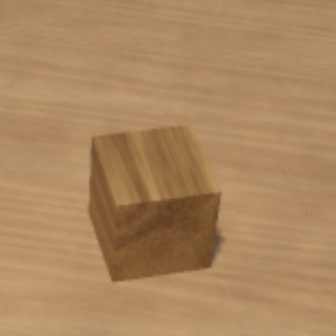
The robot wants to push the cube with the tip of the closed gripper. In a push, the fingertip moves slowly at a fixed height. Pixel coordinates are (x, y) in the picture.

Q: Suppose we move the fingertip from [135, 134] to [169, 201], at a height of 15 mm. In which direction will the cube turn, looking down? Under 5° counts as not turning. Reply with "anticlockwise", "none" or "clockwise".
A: clockwise
